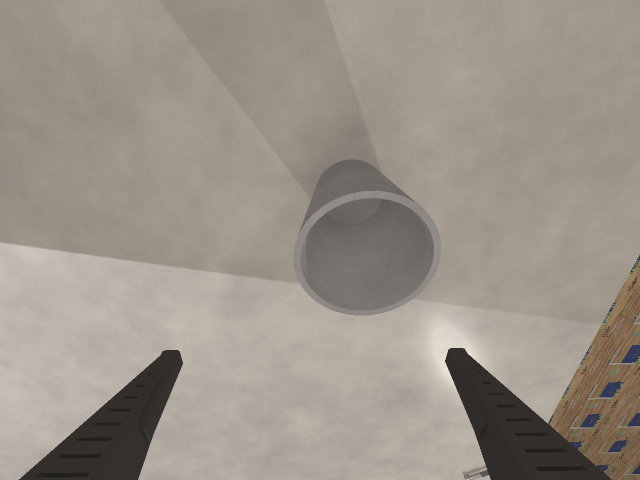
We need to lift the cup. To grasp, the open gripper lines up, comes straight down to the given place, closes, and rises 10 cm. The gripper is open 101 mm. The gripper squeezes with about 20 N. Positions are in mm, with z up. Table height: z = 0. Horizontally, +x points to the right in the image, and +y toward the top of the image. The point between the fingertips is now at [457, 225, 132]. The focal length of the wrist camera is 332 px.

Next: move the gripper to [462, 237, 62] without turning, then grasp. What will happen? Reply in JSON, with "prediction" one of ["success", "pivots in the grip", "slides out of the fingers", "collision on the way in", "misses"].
{"prediction": "collision on the way in"}
